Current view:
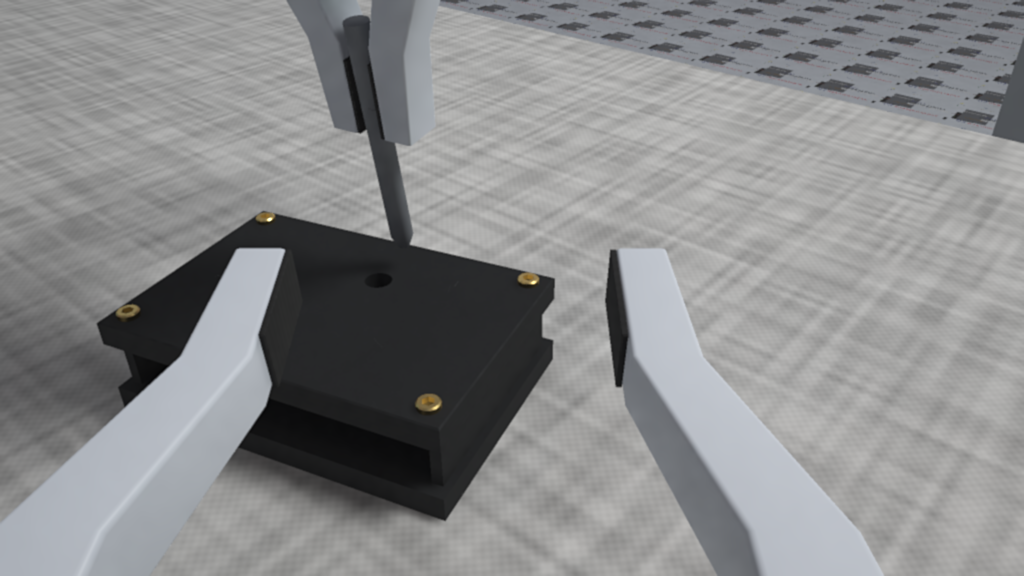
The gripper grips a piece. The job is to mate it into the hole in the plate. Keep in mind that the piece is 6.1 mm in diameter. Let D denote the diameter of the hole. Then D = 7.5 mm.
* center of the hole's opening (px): [378, 280]
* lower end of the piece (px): [404, 245]
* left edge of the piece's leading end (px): [398, 246]
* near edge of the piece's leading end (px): [404, 248]
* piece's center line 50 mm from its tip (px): [367, 76]
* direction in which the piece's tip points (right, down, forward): [0.09, 0.76, 0.65]
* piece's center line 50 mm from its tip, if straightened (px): [388, 64]
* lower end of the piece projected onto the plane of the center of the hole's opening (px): [406, 266]

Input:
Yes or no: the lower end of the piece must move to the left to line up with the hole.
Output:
yes

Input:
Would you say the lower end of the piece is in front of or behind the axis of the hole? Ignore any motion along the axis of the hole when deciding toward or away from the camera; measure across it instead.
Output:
behind

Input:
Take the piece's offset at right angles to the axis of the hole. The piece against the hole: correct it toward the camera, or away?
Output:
toward the camera

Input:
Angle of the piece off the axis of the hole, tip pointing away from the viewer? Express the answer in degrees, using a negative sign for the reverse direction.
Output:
6.7

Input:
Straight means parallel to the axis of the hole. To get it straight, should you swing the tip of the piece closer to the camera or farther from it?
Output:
closer

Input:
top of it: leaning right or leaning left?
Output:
left
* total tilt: 9.0 degrees
